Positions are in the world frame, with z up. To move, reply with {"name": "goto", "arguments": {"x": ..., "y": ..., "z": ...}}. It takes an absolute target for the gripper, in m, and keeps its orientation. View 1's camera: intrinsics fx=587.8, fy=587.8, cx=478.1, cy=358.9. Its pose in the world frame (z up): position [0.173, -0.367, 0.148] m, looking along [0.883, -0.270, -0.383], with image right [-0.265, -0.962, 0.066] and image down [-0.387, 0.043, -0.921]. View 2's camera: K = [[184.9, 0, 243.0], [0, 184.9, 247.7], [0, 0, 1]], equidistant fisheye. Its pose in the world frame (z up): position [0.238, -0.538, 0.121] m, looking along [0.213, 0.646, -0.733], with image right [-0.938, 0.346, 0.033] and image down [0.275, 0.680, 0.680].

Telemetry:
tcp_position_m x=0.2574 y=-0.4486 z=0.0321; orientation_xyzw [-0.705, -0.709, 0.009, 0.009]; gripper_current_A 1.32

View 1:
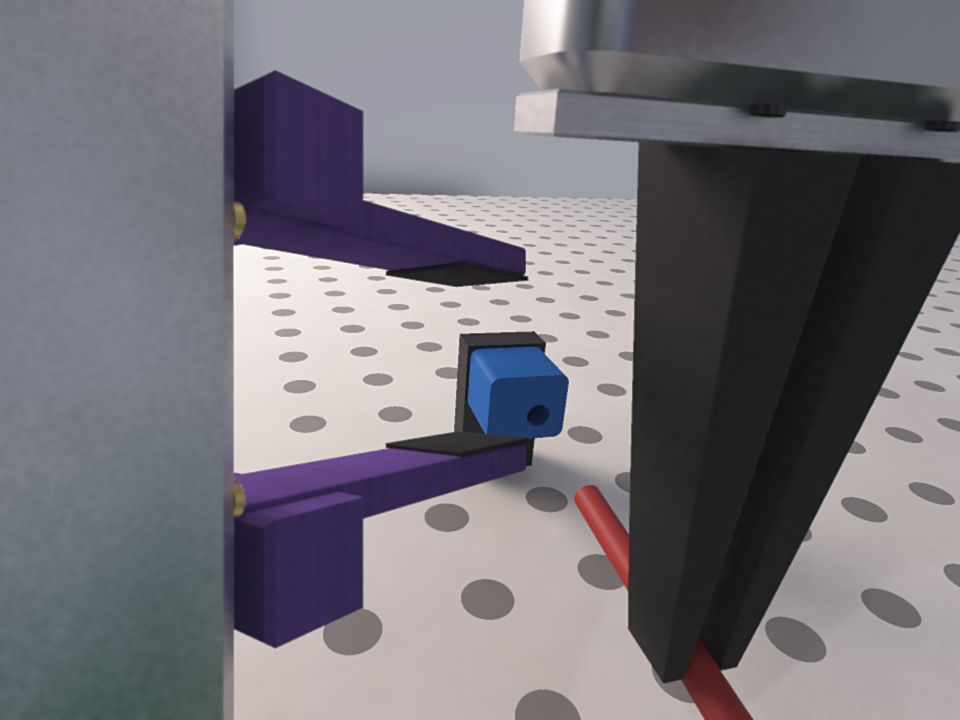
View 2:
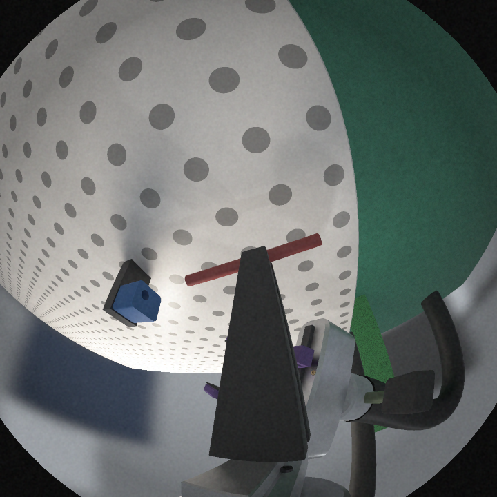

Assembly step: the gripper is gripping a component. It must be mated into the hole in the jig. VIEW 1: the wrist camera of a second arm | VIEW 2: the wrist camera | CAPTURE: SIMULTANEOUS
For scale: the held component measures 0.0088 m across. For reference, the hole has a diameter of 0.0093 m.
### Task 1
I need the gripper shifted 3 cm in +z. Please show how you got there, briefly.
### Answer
Now at x=0.2574 y=-0.4486 z=0.0321
Move by x=0.0000 y=0.0000 z=0.0300
x: 0.2574 + 0.0000 = 0.2574
y: -0.4486 + 0.0000 = -0.4486
z: 0.0321 + 0.0300 = 0.0621
So: {"name": "goto", "arguments": {"x": 0.2574, "y": -0.4486, "z": 0.0621}}
